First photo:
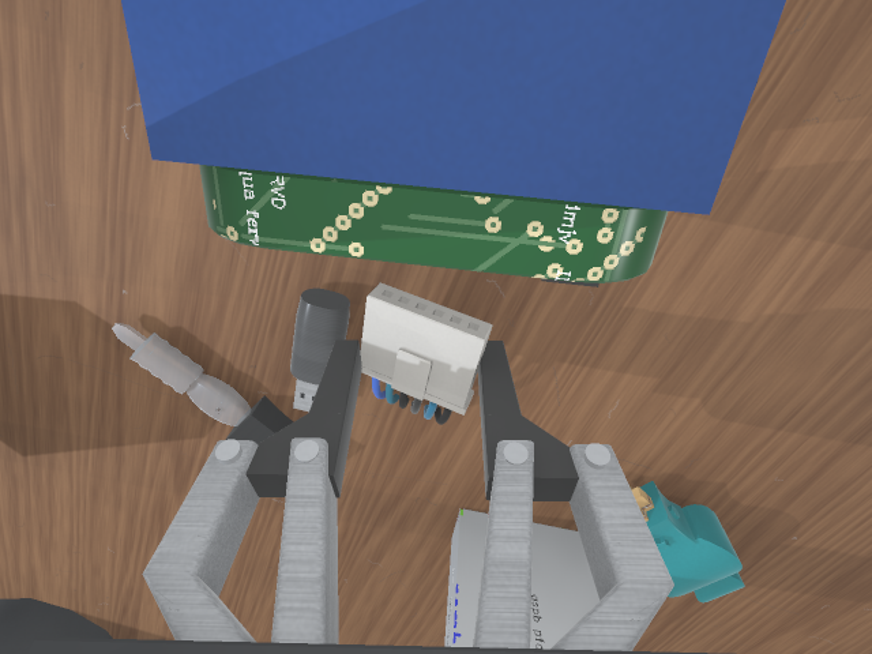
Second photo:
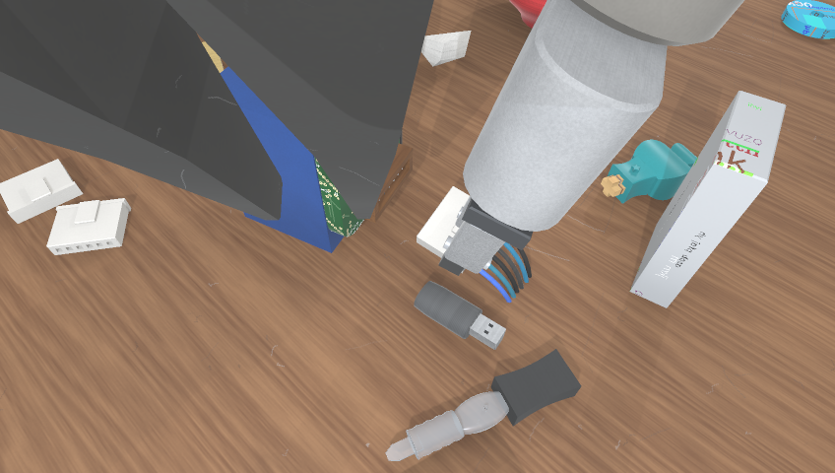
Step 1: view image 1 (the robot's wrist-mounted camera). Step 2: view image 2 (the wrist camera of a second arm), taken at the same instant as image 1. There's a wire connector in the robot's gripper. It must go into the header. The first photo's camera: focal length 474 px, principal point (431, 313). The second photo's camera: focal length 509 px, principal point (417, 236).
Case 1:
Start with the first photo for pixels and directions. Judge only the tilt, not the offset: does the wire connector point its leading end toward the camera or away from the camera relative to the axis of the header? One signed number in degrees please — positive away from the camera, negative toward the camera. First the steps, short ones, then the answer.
Leading end at (429, 309)
20 mm back along its center line: (416, 372)
If it were straight, that would be at (423, 382)
The difference has a component of 7.4 px away from the camera
At about 2.39 px/mm, that's 7.4 / 2.39 = 3.1 mm
Its tail end leans asin(3.1 / 20) = 9° that way, so its leading end points toward the camera
Answer: -9
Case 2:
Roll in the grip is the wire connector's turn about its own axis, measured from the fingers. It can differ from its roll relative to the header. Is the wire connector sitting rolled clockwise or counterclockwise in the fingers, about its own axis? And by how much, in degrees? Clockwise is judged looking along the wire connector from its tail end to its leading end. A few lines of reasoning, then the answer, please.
Across its leading end, its midline runs from (373, 288) to (489, 332)
Square in the fingers, that would run from (367, 299) to (491, 319)
So it's rolled about 20° counterclockwise
Answer: counterclockwise, 20 degrees
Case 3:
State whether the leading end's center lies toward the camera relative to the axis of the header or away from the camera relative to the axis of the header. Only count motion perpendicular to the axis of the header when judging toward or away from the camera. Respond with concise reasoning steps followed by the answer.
The first photo: leading end at (429, 309), header at (443, 234)
The second photo: leading end at (434, 213), header at (394, 184)
Let g be the gap along the axis, d the offset away from the first photo's camera, and s the offset to the right in the first photo
s ≈ -1.4 mm
In the first photo it looks 16.8 mm out along the axis: 0.95 g - 0.32 d = 16.8
In the second photo it looks 5.6 mm across the axis (down is positive): 0.68 d - 0.73 s = 5.6
Solving: g = 20.0 mm, d = 6.7 mm
Answer: away
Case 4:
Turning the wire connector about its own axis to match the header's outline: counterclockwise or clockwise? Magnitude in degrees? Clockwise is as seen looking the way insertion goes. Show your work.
Across its leading end, its midline runs from (373, 288) to (489, 332)
Matched to the header, that would run from (368, 296) to (491, 322)
So it's rolled about 15° counterclockwise
Answer: clockwise, 15 degrees
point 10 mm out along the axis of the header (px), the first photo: (438, 282)
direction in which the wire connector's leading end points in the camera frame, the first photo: [0.17, -0.78, -0.60]
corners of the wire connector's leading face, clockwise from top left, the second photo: (452, 185), (451, 192), (416, 242), (416, 236)
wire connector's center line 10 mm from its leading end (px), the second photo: (454, 225)
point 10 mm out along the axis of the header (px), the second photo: (415, 192)
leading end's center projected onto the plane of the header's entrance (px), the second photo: (393, 198)
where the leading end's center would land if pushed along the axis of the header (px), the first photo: (437, 223)
